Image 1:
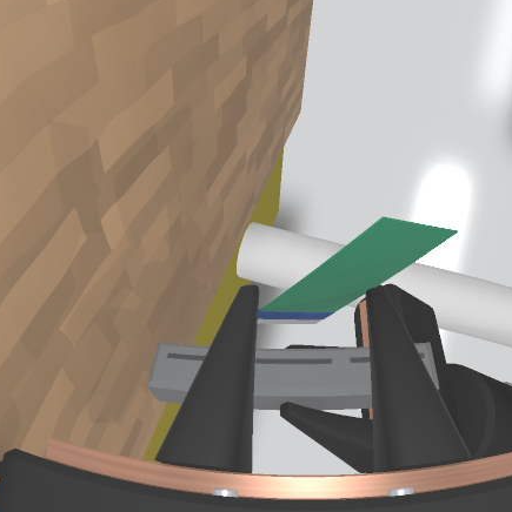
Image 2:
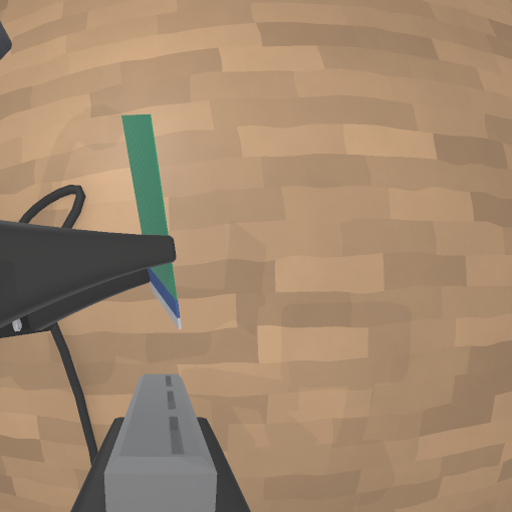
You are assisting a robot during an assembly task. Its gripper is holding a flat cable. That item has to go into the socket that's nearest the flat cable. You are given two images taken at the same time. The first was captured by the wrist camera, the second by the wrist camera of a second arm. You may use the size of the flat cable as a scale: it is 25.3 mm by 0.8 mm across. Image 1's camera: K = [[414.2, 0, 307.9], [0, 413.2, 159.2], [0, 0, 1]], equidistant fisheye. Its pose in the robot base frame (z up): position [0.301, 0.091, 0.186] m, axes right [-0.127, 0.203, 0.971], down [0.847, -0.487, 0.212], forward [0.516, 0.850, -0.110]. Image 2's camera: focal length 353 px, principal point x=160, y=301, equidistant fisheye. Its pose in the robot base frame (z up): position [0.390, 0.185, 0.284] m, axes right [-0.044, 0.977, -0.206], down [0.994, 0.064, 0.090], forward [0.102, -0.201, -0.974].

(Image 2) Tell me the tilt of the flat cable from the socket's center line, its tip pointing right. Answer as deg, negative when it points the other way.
7
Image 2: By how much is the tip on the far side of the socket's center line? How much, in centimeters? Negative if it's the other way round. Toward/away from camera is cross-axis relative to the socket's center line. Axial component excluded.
0.19
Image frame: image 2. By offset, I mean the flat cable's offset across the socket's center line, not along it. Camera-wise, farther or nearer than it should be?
Farther
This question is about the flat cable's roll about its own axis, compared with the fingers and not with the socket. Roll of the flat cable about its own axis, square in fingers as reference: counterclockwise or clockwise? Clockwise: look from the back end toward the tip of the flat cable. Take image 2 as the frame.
Counterclockwise
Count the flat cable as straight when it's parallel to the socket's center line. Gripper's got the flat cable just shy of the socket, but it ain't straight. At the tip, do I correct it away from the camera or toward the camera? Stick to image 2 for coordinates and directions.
Toward
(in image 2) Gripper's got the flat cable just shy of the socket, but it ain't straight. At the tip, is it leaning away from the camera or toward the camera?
Away
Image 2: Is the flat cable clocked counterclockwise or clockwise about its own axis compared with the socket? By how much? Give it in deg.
Counterclockwise, 17°
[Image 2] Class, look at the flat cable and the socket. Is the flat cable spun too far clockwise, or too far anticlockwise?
anticlockwise
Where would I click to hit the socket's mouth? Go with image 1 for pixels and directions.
x=293, y=361
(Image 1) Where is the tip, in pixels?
x=281, y=322
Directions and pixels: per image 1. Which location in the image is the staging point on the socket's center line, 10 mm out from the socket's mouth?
x=291, y=347
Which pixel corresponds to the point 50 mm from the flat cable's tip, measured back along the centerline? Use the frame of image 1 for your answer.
x=398, y=244
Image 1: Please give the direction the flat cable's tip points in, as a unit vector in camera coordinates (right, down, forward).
[-0.56, 0.60, 0.57]
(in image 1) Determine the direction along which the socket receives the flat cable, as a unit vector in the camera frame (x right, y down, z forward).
[0.03, 0.83, 0.56]
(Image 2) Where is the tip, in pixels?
x=165, y=307
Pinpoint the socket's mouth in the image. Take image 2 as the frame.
x=171, y=398
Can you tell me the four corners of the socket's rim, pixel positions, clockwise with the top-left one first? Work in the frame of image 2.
x=166, y=390, x=173, y=390, x=176, y=409, x=168, y=409
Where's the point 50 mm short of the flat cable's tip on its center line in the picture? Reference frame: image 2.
x=139, y=144
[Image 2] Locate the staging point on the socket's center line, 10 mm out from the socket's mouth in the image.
x=171, y=366
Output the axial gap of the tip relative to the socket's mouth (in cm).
2.83 cm
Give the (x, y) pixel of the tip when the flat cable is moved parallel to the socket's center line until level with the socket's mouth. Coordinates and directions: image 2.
x=164, y=397
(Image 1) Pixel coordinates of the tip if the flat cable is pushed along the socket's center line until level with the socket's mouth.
x=287, y=365
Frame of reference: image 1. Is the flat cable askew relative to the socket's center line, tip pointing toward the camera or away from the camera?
Away
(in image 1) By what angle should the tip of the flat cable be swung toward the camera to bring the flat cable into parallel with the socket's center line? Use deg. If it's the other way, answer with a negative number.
15
